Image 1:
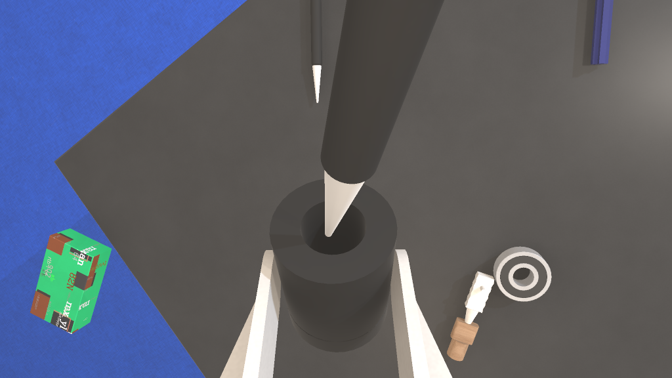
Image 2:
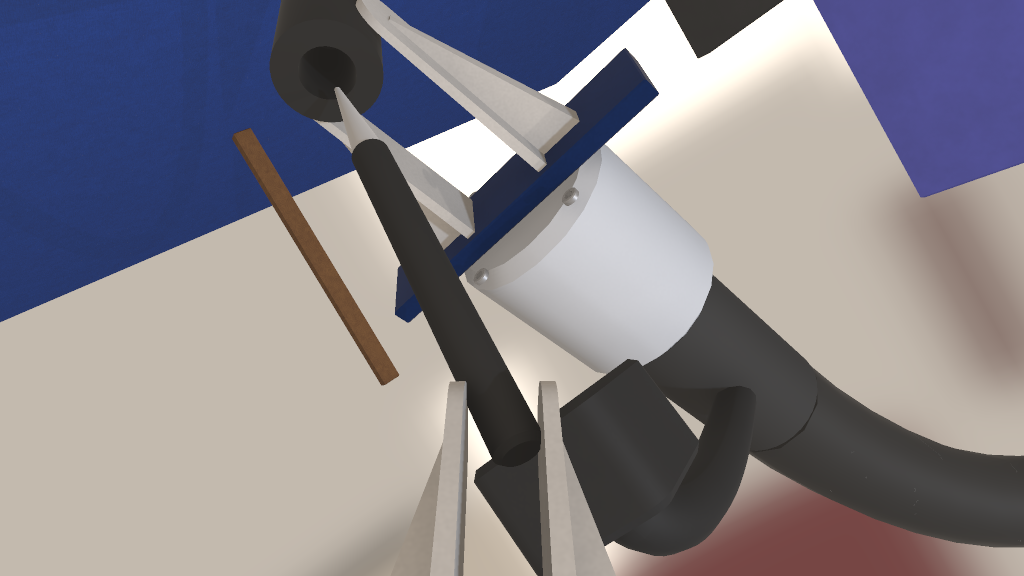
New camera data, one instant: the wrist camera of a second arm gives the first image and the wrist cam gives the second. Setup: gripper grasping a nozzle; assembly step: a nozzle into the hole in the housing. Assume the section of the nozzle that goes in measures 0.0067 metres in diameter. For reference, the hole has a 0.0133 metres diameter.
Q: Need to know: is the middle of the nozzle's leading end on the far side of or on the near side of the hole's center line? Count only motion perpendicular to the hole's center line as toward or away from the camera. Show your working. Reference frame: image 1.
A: Image 1: tip at (328, 233), hole at (333, 226)
Image 2: tip at (337, 89), hole at (327, 73)
Let g be the gap along the axis, d the offset away from image 1's camera, and s the offset to the right in image 1
s ≈ -1.0 mm
In image 1 it looks -1.3 mm out along the axis: 0.57 g + 0.82 d + 0.01 s = -1.3
In image 2 it looks 3.2 mm out along the axis: 0.45 g - 0.42 d - 0.78 s = 3.2
Solving: g = 2.4 mm, d = -3.2 mm
Final answer: Near side
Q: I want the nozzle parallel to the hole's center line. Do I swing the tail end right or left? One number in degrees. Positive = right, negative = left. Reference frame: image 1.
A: -8
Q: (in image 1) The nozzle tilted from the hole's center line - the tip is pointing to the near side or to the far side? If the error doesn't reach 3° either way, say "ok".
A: Far side
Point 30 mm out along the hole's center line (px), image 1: (325, 110)
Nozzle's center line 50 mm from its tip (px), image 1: (383, 36)
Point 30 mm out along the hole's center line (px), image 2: (323, 143)
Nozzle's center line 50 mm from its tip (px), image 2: (403, 220)
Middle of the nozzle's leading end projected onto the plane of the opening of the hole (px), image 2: (337, 84)
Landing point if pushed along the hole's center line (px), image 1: (328, 240)
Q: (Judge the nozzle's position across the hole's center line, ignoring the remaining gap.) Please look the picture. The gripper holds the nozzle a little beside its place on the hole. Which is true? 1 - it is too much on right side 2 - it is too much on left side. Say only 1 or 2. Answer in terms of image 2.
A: 1
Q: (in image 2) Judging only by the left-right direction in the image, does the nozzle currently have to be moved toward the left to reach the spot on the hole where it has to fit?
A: Yes
